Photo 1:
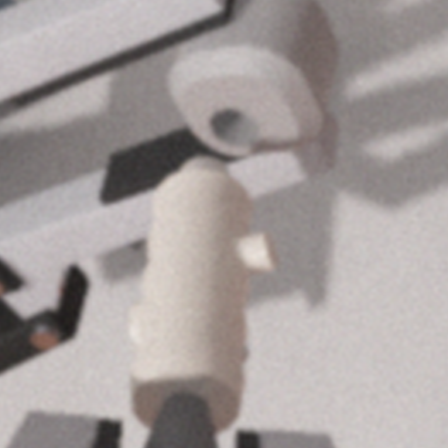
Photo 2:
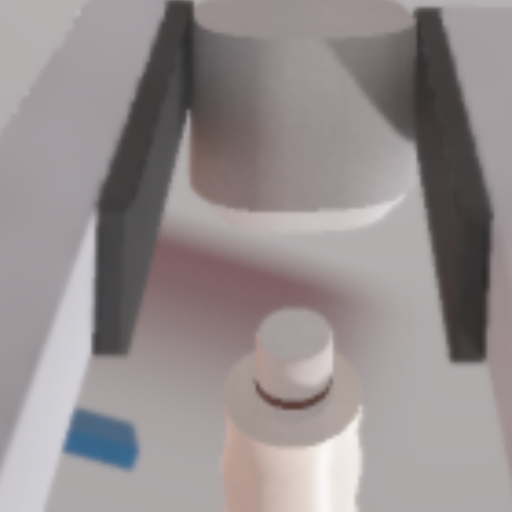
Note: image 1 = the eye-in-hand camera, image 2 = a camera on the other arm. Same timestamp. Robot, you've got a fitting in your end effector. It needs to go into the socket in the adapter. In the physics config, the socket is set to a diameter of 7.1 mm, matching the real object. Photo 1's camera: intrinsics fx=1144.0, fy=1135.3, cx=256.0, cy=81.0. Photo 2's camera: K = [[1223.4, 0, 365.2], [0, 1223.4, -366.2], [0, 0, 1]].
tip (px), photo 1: [205, 175]
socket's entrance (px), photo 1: [234, 128]
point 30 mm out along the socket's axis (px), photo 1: [169, 310]
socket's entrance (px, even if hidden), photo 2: [278, 207]
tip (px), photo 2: [294, 333]
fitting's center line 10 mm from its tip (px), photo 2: [292, 438]
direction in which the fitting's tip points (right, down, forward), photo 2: [0.03, -0.99, -0.15]
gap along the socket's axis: 10 mm
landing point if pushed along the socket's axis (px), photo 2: [297, 209]
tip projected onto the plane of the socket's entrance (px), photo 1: [226, 120]

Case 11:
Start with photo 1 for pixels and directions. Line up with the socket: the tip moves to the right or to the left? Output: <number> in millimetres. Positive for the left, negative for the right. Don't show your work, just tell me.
-1

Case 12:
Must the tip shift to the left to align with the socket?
no

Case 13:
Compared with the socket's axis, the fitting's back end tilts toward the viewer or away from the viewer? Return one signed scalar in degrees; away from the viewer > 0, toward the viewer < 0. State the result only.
-10

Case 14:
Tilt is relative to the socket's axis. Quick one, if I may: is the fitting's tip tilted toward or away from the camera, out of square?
Away

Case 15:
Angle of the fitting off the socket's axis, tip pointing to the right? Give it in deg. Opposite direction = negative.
-10
